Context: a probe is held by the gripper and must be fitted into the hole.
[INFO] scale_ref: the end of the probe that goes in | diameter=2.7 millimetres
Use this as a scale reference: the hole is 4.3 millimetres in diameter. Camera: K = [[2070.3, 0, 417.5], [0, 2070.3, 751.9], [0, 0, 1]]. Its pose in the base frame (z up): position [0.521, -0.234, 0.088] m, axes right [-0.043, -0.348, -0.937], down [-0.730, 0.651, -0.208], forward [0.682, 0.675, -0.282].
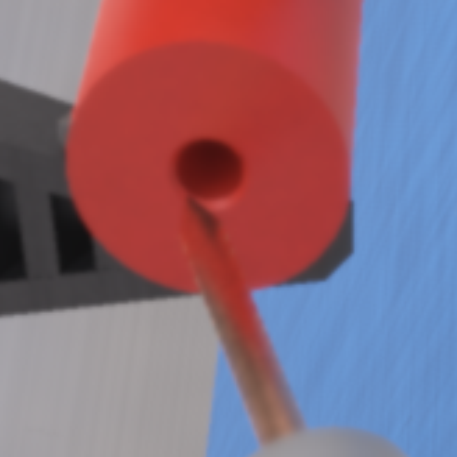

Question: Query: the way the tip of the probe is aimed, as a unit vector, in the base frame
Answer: [0.97, 0.10, 0.22]
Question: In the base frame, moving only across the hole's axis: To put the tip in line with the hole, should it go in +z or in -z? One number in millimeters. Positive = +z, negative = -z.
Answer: -0.8
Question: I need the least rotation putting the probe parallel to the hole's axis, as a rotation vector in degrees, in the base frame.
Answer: [0, 16, -6]
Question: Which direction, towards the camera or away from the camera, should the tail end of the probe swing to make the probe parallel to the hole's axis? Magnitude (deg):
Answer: 4.1° away
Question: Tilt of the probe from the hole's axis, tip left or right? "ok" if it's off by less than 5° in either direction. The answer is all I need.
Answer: Left
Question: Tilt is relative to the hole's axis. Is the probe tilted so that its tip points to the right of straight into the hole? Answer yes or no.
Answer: no
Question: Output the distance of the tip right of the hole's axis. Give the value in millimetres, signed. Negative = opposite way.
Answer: -1.1
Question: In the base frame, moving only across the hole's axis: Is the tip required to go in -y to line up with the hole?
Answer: Yes
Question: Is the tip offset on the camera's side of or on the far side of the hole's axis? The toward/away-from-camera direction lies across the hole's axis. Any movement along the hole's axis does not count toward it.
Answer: Far side
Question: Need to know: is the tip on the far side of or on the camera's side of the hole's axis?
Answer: Far side
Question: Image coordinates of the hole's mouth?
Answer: (209, 173)
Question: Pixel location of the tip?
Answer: (187, 198)
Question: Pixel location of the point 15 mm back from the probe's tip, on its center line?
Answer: (241, 331)
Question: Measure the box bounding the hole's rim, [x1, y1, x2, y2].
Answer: [174, 143, 243, 204]
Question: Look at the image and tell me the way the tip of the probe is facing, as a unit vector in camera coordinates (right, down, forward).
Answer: [-0.28, -0.69, 0.67]
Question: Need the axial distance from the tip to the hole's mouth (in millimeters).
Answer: 0.2
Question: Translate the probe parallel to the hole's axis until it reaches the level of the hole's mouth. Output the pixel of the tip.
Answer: (187, 196)
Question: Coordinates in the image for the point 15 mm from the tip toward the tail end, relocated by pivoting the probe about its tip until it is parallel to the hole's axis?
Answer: (163, 339)
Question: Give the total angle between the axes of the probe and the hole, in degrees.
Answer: 17.0
